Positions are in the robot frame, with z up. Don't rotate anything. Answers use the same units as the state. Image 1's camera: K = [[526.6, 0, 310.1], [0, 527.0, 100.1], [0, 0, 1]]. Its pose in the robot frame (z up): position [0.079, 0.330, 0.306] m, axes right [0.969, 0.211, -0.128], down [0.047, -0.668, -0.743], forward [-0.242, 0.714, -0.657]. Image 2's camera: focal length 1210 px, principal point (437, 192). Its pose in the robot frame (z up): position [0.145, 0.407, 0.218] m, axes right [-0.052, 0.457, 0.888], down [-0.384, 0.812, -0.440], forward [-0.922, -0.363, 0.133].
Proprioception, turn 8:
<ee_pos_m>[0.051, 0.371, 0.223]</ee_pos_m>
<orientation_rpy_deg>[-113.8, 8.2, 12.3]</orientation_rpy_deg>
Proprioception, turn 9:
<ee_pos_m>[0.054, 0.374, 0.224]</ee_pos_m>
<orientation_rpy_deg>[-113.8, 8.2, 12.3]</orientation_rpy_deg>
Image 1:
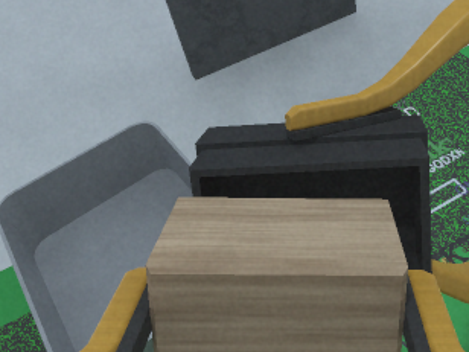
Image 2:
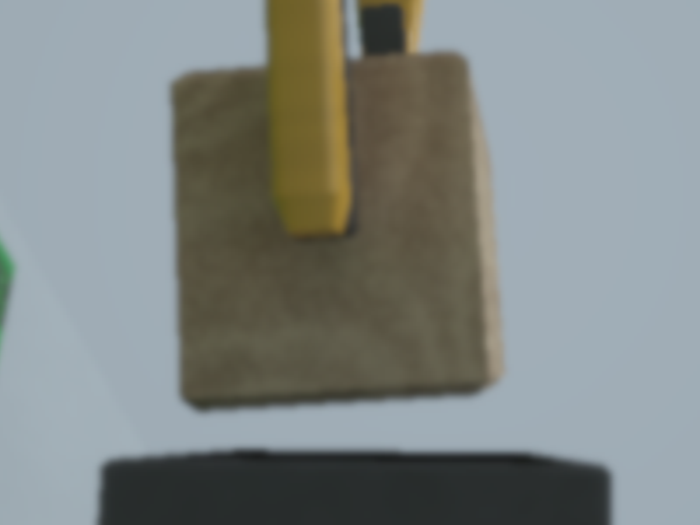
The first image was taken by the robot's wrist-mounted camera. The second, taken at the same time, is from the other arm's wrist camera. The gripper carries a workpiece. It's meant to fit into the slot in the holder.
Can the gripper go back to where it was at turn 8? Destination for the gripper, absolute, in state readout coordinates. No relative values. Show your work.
Now at [0.054, 0.374, 0.224]
Move by [-0.003, -0.003, -0.001]
x: 0.054 - 0.003 = 0.051
y: 0.374 - 0.003 = 0.371
z: 0.224 - 0.001 = 0.223
Answer: [0.051, 0.371, 0.223]
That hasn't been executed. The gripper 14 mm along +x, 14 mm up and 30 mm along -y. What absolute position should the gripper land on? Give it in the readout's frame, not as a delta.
[0.068, 0.344, 0.238]
